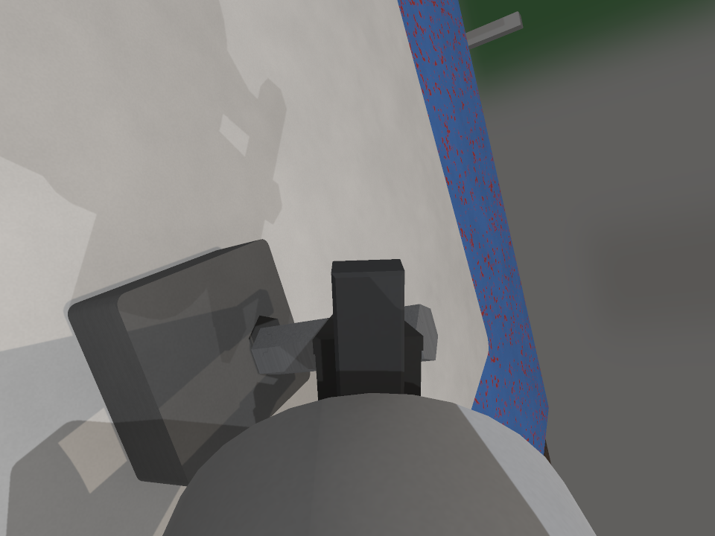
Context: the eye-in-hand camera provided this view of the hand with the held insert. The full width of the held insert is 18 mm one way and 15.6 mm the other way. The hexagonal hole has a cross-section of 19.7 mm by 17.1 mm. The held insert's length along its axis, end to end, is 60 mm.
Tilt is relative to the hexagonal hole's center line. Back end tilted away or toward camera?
away
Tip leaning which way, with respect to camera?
Toward the camera.
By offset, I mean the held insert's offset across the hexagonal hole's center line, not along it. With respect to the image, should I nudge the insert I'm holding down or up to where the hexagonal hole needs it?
up
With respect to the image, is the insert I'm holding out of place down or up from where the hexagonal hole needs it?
down
